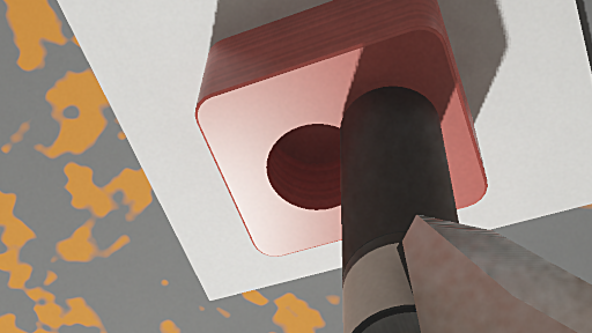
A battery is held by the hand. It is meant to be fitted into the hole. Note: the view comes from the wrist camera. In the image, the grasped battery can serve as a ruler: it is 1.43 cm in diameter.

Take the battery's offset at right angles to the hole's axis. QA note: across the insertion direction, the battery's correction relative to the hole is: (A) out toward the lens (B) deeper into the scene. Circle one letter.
B

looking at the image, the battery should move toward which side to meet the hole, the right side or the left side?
the left side
